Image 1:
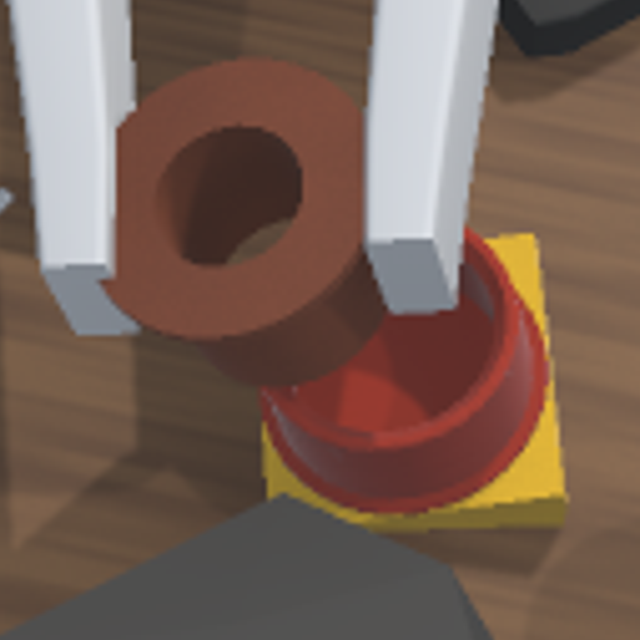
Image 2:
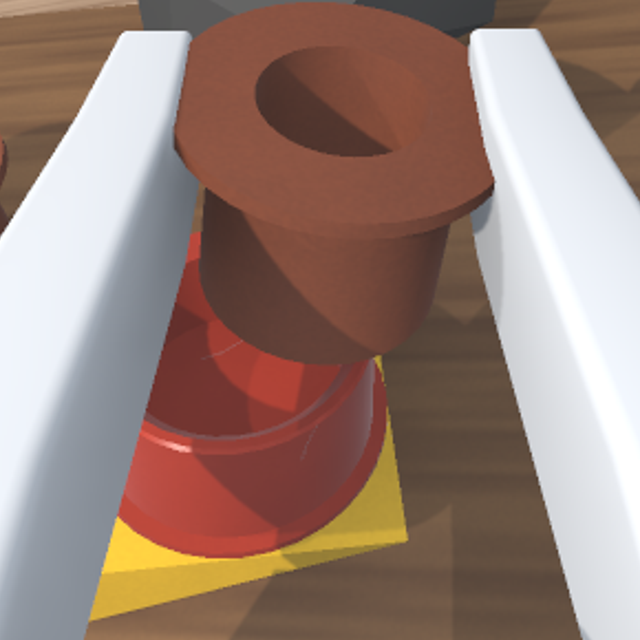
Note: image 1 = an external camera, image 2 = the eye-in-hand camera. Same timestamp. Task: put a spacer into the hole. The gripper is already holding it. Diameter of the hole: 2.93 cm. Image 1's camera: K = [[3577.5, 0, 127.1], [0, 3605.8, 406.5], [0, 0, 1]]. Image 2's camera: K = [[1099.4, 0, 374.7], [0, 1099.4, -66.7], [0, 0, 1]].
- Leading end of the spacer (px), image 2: (318, 267)
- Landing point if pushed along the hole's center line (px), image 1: (303, 325)
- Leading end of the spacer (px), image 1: (288, 286)
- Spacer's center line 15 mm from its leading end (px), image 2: (332, 173)
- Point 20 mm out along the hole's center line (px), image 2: (225, 208)
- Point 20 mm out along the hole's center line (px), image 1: (359, 255)
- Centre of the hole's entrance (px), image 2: (233, 325)
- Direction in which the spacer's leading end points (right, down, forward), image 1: [0.33, 0.41, 0.85]
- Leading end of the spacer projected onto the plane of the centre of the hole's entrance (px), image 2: (319, 330)
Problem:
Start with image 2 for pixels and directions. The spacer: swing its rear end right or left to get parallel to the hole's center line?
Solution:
Left
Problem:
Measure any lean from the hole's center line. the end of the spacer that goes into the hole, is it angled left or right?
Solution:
left
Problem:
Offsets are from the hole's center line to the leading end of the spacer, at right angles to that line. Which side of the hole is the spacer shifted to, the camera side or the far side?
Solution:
The camera side, 1.8 mm.
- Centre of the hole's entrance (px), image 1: (384, 326)
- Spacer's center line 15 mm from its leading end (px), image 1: (254, 235)
